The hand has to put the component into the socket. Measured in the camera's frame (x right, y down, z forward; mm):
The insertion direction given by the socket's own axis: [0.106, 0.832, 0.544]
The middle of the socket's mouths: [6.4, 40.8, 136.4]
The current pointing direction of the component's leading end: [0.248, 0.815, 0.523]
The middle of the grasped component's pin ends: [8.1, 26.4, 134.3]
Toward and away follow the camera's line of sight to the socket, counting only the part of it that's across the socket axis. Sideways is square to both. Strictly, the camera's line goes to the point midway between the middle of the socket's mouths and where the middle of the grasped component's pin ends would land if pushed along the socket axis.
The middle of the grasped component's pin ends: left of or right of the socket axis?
right
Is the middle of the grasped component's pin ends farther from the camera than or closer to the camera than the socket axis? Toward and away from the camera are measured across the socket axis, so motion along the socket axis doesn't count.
farther
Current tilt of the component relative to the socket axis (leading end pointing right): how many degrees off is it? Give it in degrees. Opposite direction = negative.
8.2
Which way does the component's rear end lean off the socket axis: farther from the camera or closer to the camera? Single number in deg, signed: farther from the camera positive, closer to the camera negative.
0.8
